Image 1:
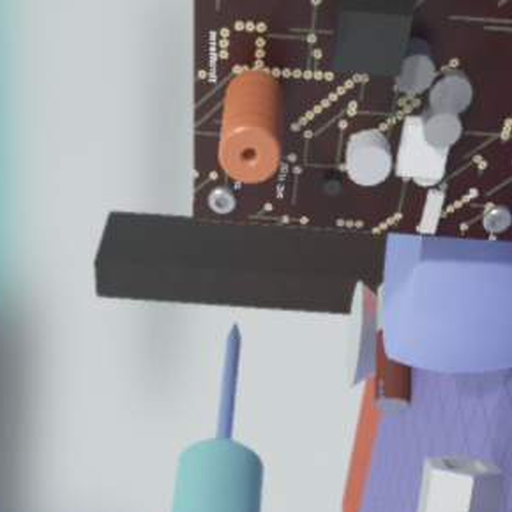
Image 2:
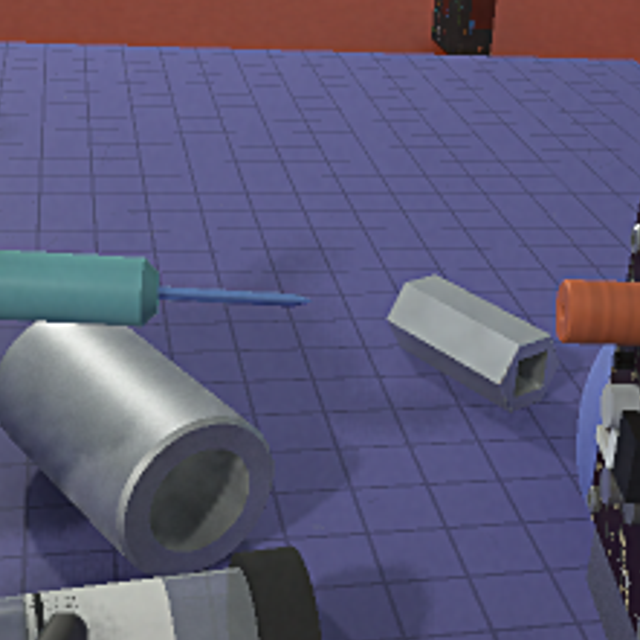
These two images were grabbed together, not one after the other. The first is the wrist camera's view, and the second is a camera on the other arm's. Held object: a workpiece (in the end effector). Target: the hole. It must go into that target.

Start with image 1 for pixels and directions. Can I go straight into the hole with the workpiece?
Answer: Yes. It's lined up and straight, so push it straight in.
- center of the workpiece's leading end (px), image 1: (235, 323)
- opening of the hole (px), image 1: (249, 156)
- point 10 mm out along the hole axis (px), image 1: (246, 195)
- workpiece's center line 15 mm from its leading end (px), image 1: (226, 407)
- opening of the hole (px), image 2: (562, 311)
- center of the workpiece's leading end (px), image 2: (311, 301)
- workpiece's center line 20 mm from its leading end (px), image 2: (174, 294)
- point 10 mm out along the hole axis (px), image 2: (496, 308)
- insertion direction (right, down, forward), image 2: [0.99, 0.04, 0.13]
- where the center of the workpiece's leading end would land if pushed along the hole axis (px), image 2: (562, 311)
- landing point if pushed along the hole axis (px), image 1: (249, 156)
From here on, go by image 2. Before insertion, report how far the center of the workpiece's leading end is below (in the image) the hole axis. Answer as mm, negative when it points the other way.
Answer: 0.0
